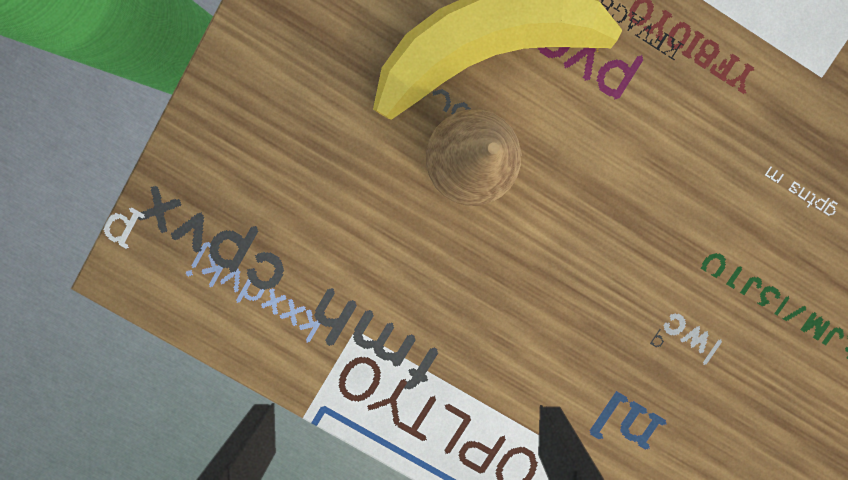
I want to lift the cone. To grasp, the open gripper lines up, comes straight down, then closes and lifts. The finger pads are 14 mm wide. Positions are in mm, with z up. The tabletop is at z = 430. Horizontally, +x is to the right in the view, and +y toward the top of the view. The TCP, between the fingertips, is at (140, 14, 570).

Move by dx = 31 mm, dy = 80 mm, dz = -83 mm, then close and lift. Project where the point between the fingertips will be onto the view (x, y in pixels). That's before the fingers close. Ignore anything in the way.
(487, 151)

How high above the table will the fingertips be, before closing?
57 mm

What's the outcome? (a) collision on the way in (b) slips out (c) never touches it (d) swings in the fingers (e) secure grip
e

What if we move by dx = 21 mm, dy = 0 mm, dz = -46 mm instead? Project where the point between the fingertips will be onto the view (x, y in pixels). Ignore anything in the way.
(467, 366)

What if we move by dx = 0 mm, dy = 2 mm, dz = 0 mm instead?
(407, 421)

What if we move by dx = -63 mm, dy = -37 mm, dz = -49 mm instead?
(245, 455)

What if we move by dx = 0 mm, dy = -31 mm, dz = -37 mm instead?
(411, 458)

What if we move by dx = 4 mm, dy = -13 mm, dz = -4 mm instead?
(421, 464)
